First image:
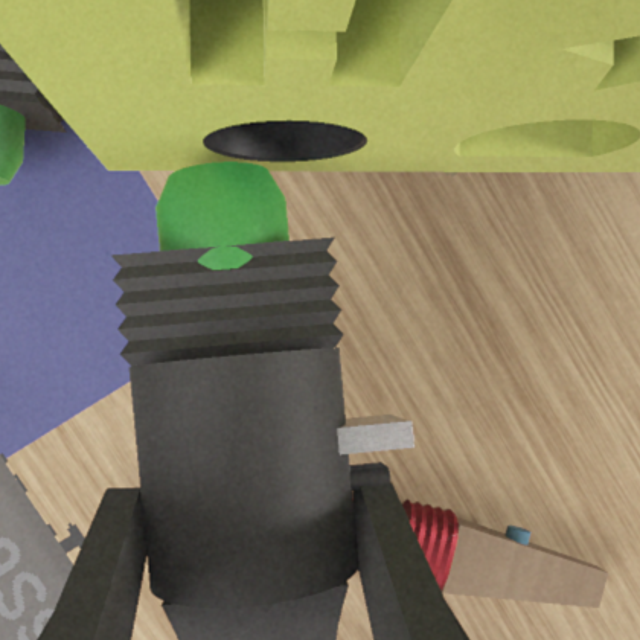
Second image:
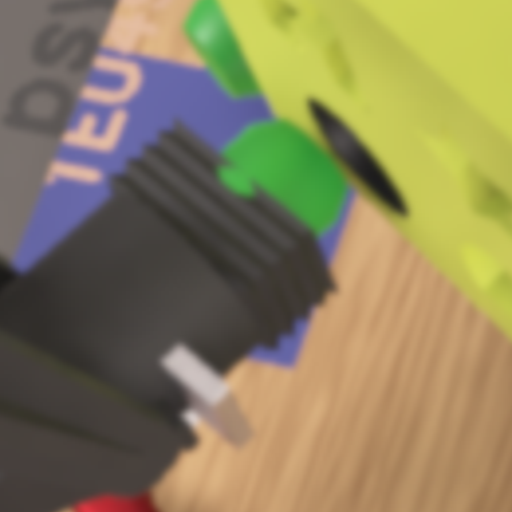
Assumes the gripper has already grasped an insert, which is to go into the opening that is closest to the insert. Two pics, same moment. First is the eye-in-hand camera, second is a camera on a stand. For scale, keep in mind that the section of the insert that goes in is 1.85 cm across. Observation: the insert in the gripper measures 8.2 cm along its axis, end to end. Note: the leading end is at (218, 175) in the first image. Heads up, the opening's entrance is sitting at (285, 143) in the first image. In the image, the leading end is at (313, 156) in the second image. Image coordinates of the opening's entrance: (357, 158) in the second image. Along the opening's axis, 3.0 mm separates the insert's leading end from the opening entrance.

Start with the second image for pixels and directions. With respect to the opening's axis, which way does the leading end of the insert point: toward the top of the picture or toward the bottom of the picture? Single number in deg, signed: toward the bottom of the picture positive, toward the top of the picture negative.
-2
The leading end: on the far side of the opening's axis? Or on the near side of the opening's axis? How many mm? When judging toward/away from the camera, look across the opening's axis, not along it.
10 mm to the far side
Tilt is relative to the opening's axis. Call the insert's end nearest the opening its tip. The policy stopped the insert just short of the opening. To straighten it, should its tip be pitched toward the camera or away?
Its tip should be pitched toward the camera.
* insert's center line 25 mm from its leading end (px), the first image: (234, 350)
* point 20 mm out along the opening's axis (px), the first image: (286, 293)
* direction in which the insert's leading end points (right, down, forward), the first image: [-0.09, -1.00, -0.02]
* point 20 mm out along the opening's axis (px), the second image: (254, 244)
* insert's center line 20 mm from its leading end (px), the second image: (216, 243)
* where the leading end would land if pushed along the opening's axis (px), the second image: (328, 143)
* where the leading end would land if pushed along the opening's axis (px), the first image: (218, 154)
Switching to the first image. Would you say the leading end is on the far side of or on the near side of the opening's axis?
far side
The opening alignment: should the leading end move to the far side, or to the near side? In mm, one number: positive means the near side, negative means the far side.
7
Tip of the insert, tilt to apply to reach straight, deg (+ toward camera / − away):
2°
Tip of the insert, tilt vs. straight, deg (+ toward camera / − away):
-2°
